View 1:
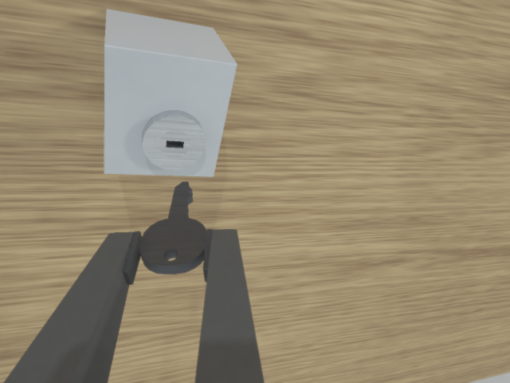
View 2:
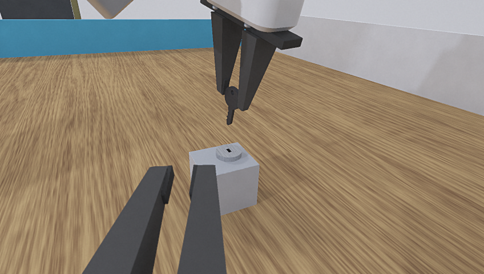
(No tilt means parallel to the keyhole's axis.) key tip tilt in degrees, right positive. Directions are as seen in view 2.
-8

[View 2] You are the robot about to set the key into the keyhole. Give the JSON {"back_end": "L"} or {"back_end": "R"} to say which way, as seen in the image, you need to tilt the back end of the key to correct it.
{"back_end": "L"}

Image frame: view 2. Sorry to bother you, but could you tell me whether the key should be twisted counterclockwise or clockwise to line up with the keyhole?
Clockwise

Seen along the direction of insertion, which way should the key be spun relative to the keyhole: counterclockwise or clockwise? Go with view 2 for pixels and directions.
It should be spun clockwise.

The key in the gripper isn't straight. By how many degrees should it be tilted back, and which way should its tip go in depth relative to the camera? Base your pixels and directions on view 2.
12°, tip toward the camera

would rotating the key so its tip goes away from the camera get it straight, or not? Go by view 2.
no

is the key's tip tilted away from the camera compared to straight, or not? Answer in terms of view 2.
yes

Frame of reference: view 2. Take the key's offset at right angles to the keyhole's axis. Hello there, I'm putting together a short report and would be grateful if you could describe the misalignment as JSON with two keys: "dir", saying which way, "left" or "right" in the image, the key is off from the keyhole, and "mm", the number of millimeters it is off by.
{"dir": "left", "mm": 1}

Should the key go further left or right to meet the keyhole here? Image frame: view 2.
right
